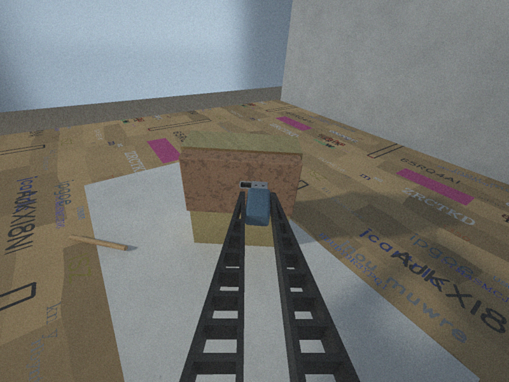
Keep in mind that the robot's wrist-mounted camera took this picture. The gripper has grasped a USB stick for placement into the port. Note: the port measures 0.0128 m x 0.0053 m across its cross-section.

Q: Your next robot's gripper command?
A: Swing the USB stick's back end 3° to the right, pivoting on its tip. Move the USB stick 9.2 mm to the left and 11.4 mm further from the camera. Then guide it straight in.
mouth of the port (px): [248, 185]
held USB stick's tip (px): [259, 183]
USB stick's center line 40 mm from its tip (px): [257, 219]
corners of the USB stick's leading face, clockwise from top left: [251, 180], [267, 182], [267, 187], [251, 185]
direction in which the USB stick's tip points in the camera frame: [0.07, -0.57, 0.82]
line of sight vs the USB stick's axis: 33°
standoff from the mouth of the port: 14.9 mm
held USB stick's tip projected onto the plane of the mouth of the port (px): [259, 173]
